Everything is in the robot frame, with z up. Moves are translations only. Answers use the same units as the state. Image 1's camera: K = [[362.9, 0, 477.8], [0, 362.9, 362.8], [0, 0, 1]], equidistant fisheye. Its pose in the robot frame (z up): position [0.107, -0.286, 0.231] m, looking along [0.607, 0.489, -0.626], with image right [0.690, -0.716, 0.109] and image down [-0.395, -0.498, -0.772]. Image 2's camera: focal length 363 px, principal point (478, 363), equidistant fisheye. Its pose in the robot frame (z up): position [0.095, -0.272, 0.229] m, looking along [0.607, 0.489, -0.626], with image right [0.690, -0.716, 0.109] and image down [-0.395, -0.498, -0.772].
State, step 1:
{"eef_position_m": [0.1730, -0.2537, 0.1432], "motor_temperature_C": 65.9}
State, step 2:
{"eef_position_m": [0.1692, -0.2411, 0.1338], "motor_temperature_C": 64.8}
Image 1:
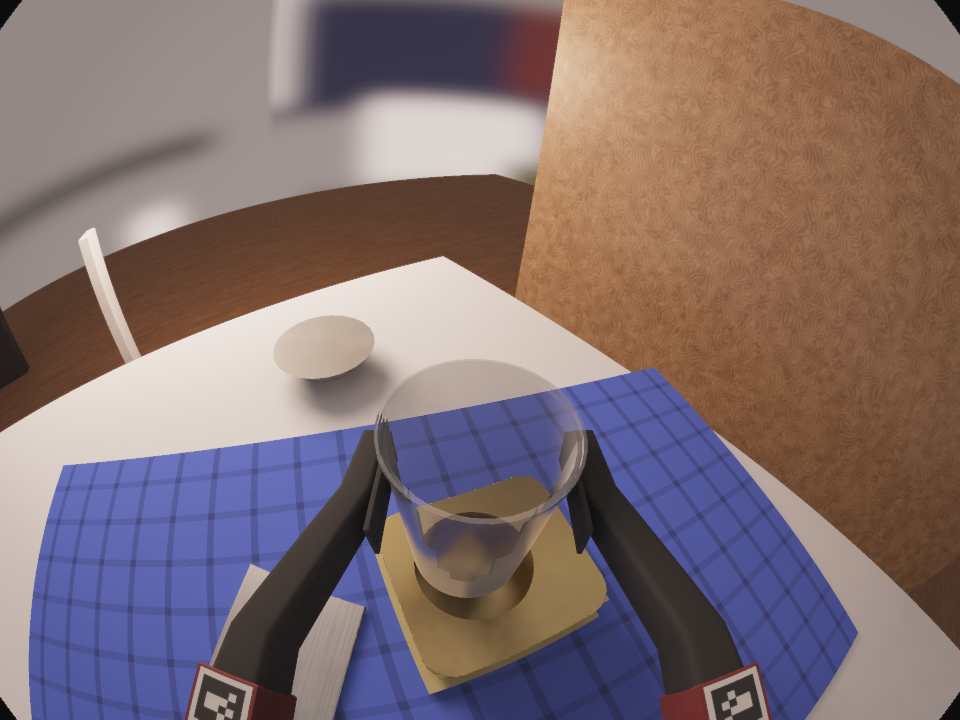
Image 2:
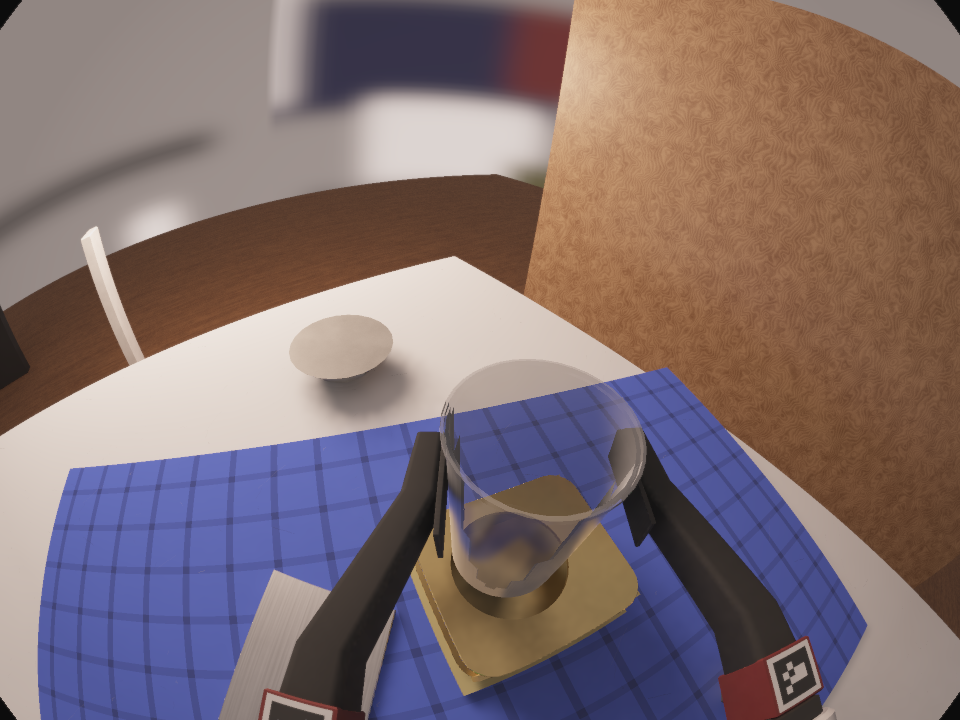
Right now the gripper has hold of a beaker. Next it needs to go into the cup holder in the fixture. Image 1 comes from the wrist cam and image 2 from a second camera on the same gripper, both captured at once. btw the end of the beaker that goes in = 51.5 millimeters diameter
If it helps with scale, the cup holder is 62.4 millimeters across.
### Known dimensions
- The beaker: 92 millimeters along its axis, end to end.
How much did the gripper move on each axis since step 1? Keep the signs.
[-0.0038, 0.0126, -0.0094]

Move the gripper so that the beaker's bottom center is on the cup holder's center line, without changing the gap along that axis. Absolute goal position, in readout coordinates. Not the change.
[0.1714, -0.2468, 0.1338]
